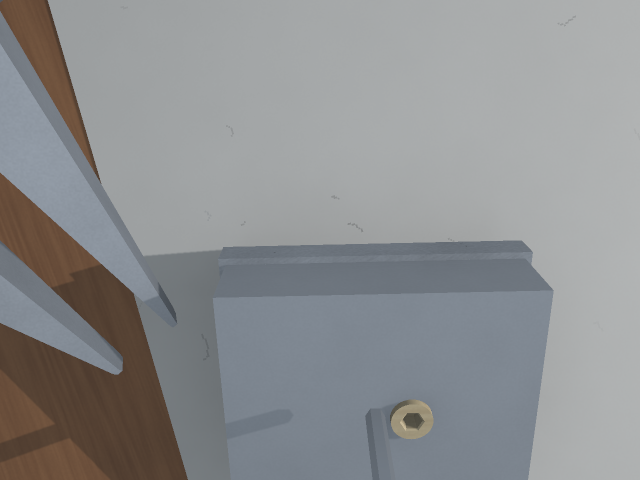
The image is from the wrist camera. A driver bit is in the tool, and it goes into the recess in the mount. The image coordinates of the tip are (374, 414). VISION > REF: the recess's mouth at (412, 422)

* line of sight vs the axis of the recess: 39°
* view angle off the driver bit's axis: 38°
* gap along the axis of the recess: 8.7 mm
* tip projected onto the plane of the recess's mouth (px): (372, 396)
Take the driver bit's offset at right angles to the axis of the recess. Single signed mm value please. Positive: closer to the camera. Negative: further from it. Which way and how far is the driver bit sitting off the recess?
11.8
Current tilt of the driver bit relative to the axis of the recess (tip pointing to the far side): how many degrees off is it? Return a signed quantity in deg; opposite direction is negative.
0
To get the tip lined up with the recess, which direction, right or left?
right
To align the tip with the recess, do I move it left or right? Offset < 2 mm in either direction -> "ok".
right
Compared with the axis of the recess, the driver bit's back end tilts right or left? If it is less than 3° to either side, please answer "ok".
ok
